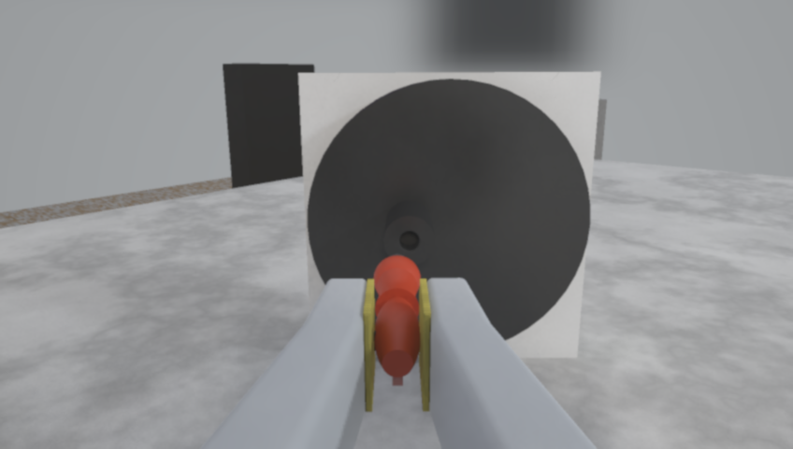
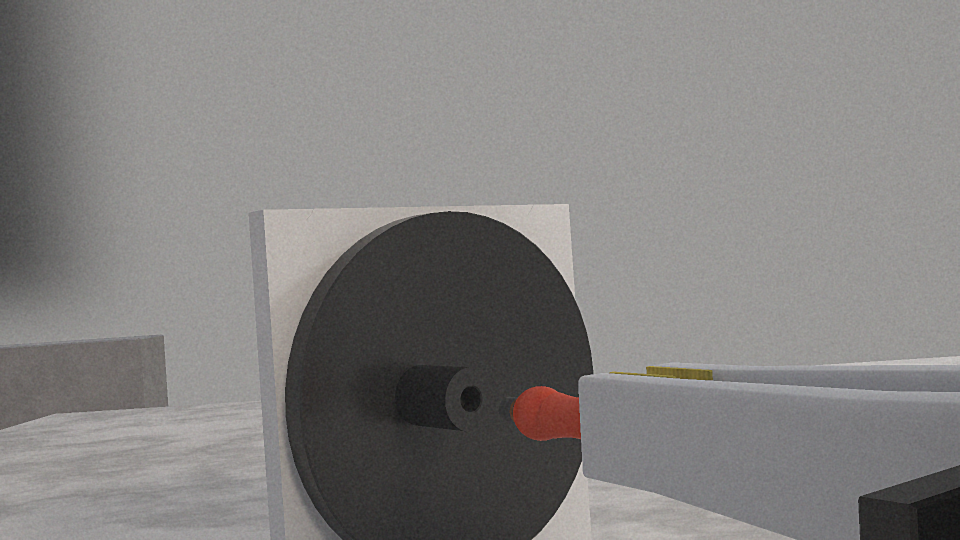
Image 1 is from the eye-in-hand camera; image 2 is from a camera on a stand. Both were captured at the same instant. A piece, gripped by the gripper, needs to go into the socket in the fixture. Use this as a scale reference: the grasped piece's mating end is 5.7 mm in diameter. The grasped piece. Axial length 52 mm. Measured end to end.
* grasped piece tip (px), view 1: (396, 263)
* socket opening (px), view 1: (409, 241)
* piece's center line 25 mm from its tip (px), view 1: (397, 301)
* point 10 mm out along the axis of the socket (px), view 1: (409, 251)
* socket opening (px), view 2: (471, 399)
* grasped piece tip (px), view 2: (508, 409)
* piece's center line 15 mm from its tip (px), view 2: (552, 414)
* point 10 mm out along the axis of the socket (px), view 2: (497, 401)
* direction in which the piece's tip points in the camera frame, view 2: [-0.62, 0.02, 0.78]
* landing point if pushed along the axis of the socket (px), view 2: (459, 405)
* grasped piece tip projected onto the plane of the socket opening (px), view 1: (397, 244)
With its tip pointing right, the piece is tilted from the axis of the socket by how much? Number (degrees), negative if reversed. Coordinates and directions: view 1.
-0.8
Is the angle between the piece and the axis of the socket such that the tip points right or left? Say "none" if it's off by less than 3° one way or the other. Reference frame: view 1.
none
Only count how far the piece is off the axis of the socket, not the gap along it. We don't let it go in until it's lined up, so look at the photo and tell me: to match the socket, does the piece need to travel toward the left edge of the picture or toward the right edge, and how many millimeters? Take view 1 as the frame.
Toward the right edge, 4 mm
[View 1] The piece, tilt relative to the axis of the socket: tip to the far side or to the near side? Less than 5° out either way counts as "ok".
ok
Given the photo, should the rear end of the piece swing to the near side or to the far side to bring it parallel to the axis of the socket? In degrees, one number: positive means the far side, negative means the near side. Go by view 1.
-1.4
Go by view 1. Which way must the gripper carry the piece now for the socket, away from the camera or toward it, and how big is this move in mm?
Toward the camera, 1 mm.
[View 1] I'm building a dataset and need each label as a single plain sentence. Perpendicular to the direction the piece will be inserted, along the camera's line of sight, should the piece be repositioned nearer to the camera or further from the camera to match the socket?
It should be repositioned nearer to the camera.
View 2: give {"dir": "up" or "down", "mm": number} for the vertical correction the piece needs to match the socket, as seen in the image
{"dir": "up", "mm": 2}
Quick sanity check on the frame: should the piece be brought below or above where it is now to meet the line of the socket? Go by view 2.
Above
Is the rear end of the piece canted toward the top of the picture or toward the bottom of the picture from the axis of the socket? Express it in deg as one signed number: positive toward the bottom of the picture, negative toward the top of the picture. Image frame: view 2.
1.3
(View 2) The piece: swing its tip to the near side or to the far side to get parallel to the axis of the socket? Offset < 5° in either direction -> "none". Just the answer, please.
none
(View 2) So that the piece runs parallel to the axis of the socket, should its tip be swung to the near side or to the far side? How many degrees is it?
1.0° to the far side
